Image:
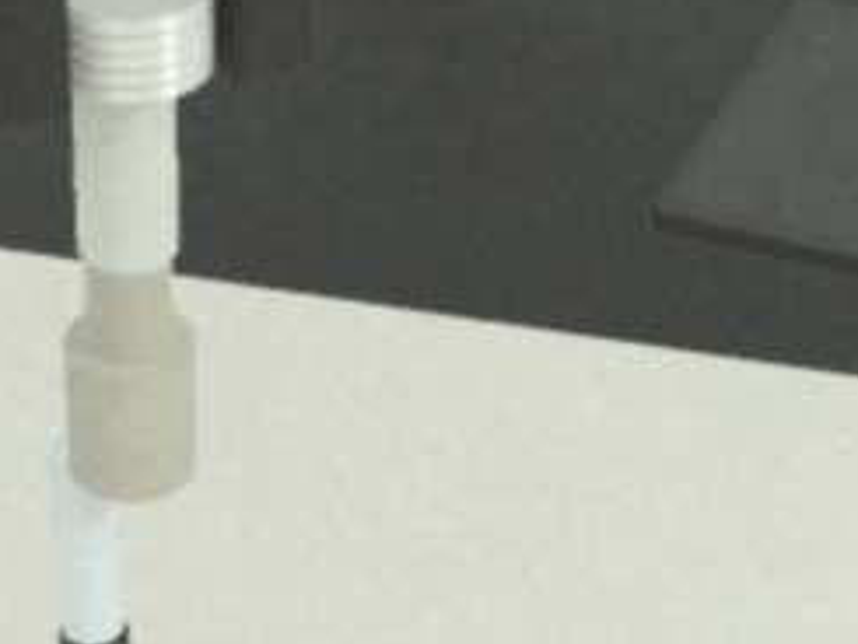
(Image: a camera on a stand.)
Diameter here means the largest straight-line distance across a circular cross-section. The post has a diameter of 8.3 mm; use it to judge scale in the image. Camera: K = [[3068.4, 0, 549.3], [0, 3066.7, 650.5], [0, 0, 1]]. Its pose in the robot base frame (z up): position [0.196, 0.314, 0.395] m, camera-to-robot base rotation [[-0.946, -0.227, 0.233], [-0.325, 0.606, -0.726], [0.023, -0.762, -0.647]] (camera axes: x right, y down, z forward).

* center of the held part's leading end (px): [132, 463]
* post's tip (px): [75, 441]
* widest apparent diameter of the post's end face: 52 px
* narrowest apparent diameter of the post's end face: 30 px
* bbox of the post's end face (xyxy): [49, 426, 101, 456]
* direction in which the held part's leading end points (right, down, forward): [-0.07, 0.74, 0.67]
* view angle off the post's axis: 54°
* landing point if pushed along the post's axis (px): [133, 467]
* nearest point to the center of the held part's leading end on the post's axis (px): [75, 437]

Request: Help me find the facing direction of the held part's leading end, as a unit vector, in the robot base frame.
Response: [0.06, -0.02, -1.00]

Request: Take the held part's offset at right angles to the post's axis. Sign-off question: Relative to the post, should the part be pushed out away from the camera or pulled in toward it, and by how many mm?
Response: Out away from the camera, 6.9 mm

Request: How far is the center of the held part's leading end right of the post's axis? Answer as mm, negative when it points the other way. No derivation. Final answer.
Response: +7.2

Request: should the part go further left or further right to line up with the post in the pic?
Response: further left

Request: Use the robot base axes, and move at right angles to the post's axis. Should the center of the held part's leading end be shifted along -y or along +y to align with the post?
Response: -y

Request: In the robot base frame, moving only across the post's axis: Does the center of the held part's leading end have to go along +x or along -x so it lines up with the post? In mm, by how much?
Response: +x, 9.6 mm

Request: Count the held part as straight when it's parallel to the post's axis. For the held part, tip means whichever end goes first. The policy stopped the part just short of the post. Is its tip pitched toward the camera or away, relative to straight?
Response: Its tip is pitched away from the camera.

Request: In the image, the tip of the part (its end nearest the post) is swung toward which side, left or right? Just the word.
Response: left

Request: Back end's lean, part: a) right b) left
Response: a

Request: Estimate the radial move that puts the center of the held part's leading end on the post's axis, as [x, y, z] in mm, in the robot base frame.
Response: [9.6, -2.7, 0.0]

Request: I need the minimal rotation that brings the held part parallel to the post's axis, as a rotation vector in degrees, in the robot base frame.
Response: [1, 3, 0]
